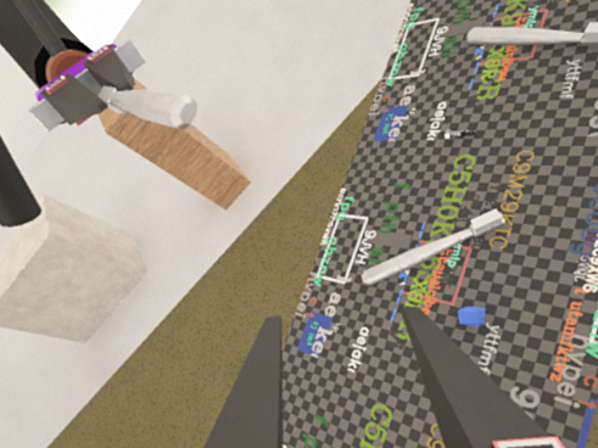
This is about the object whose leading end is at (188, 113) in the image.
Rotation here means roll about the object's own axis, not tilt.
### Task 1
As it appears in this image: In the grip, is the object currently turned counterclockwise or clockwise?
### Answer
counterclockwise
